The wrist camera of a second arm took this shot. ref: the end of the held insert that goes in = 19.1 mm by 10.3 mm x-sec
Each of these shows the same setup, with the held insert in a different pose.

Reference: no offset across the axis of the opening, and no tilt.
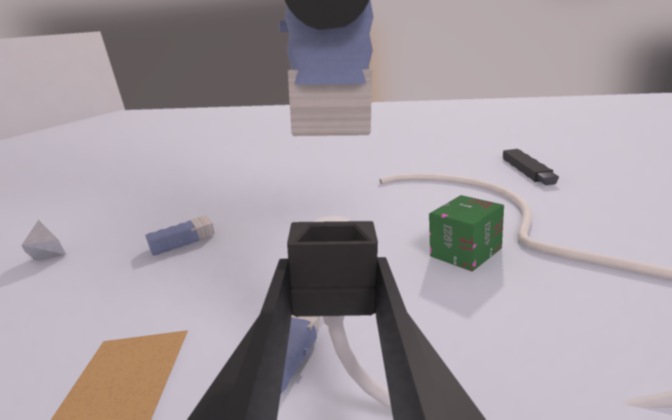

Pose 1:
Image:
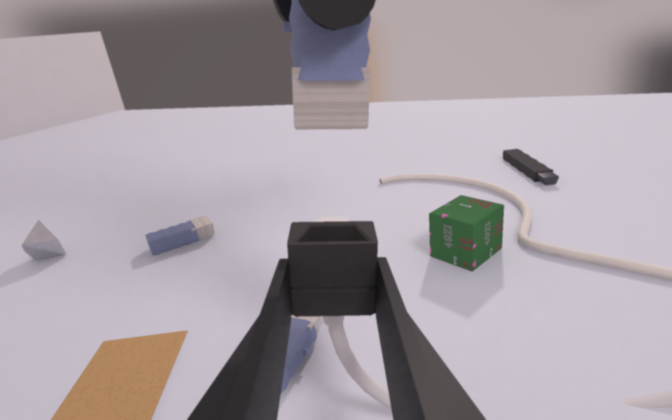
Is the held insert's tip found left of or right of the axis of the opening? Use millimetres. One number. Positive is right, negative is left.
-0.1

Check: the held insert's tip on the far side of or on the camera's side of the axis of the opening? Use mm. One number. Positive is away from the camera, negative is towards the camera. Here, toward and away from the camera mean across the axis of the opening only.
7.3

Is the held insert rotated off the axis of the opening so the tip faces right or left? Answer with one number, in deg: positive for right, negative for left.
-0.6
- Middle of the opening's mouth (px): [332, 232]
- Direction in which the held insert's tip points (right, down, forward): [0.00, 0.93, 0.36]
